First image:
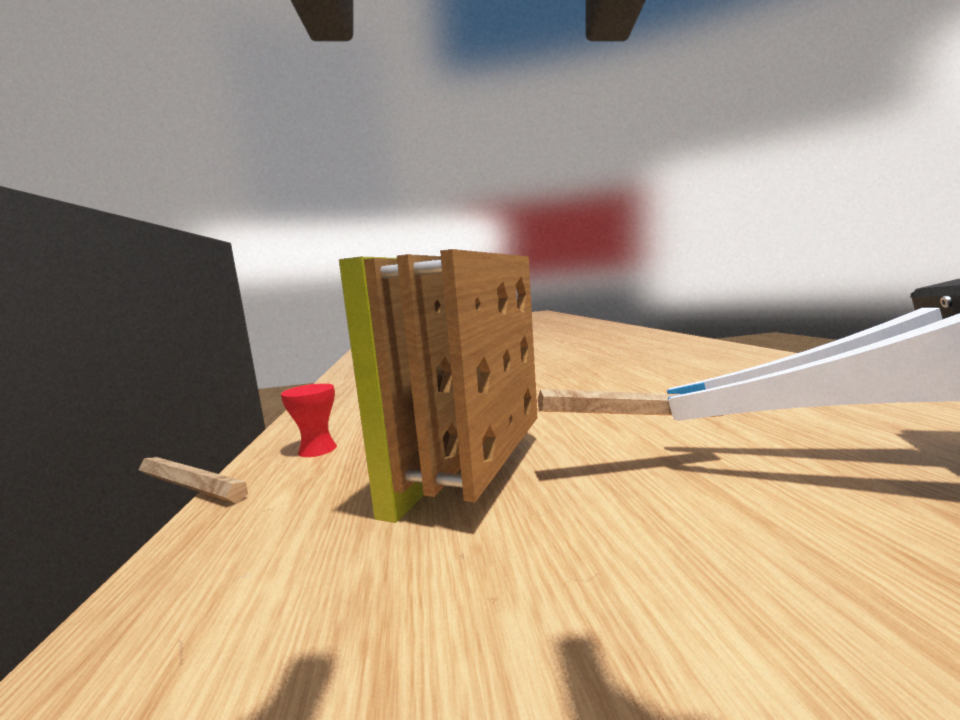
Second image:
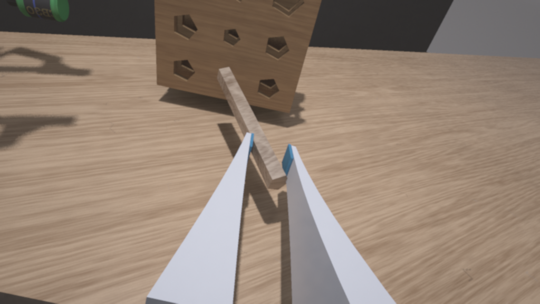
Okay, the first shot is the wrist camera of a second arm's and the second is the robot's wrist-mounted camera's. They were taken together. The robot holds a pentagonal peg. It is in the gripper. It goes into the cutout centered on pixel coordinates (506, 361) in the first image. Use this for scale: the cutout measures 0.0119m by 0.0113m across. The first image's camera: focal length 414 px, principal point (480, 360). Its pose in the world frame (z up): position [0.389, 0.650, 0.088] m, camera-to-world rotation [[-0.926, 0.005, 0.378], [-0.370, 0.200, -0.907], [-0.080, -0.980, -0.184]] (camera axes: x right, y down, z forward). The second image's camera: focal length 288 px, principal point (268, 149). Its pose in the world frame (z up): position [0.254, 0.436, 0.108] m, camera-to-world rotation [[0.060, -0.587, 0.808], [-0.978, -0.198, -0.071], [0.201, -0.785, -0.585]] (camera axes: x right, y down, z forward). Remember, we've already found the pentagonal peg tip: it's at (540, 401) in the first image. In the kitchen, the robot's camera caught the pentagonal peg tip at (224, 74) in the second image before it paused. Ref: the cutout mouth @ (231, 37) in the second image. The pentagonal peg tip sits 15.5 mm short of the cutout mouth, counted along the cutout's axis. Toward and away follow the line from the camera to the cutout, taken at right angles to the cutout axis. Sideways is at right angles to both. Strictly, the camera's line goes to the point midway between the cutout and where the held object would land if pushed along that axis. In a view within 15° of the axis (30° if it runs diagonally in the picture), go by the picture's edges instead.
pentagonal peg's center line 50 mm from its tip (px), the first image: (638, 404)
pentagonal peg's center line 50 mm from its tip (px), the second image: (249, 123)
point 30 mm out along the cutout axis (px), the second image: (222, 51)
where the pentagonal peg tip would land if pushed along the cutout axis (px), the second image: (228, 65)
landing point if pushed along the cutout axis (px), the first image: (510, 400)
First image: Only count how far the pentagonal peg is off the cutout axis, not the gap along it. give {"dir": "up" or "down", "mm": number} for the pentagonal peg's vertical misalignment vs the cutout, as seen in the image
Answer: {"dir": "down", "mm": 19.2}
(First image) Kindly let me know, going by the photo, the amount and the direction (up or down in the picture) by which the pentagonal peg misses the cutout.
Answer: Down, 19.2 mm
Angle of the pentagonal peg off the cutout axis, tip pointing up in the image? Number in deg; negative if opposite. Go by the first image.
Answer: 1
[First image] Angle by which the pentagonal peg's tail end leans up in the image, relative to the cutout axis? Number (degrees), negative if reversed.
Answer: -1
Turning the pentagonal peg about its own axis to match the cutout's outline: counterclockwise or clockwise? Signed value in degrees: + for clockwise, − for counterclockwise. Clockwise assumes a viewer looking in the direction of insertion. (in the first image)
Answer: -5
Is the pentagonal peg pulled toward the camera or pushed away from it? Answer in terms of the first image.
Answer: pushed
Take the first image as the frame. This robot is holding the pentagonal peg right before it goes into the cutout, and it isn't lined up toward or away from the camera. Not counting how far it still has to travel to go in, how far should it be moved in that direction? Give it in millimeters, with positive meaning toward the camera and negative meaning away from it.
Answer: +5.7 mm
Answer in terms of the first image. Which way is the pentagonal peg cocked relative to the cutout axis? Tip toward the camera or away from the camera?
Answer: toward
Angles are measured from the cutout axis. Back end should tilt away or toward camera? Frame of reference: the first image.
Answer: toward
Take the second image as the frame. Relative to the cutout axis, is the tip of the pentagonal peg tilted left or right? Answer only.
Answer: left
